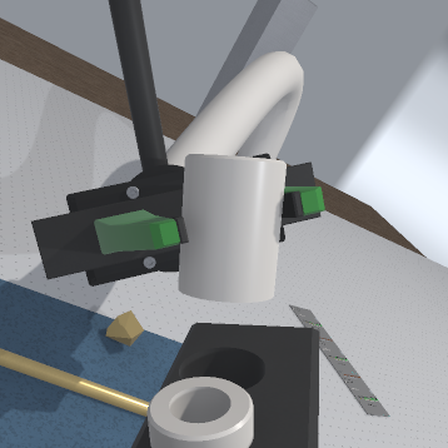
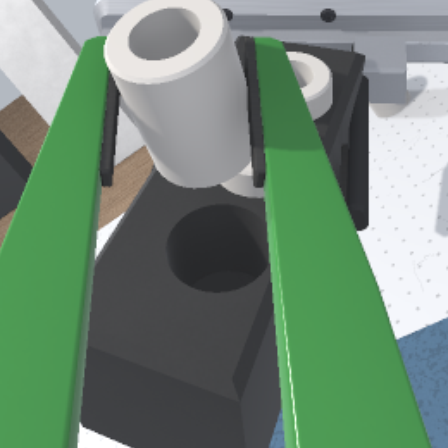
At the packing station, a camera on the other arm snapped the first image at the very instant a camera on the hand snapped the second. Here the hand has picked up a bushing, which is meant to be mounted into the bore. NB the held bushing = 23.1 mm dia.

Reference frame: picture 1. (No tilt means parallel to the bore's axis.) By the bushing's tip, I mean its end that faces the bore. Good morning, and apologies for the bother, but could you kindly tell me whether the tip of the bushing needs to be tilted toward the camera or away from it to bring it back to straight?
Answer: Away

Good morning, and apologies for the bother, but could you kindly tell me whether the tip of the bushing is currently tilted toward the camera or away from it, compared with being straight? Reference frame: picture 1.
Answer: Toward

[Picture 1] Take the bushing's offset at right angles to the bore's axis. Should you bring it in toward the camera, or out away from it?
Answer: Out away from it

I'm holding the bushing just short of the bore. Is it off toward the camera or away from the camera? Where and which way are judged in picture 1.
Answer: It's off toward the camera.

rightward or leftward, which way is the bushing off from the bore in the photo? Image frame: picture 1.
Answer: rightward

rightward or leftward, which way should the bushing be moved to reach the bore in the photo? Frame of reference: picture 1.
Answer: leftward

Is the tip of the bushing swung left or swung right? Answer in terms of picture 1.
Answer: It's swung left.

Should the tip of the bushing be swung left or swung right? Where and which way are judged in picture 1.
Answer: It should be swung right.

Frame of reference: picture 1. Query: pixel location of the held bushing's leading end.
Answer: x=225, y=291

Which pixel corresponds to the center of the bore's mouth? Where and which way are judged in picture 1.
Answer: x=222, y=368

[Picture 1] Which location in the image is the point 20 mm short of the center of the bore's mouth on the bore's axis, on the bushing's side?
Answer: x=219, y=301

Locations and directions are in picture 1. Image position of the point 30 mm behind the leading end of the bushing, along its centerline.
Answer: x=235, y=162

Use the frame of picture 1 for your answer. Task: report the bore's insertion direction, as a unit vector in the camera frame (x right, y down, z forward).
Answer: [0.04, 0.91, 0.41]

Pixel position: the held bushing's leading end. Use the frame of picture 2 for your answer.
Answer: x=205, y=140

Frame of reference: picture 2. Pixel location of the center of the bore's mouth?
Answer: x=219, y=245

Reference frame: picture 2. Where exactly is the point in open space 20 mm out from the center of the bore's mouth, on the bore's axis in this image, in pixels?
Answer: x=210, y=178

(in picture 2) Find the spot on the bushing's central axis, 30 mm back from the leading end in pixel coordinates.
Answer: x=165, y=36

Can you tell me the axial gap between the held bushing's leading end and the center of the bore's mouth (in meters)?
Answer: 0.0251 m

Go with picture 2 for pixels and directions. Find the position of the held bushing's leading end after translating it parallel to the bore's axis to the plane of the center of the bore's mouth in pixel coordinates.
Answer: x=216, y=224

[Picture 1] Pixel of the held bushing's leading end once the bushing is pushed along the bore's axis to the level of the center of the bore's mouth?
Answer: x=229, y=379

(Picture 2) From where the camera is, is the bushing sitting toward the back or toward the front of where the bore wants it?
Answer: back

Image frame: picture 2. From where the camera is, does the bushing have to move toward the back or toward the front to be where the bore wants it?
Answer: front
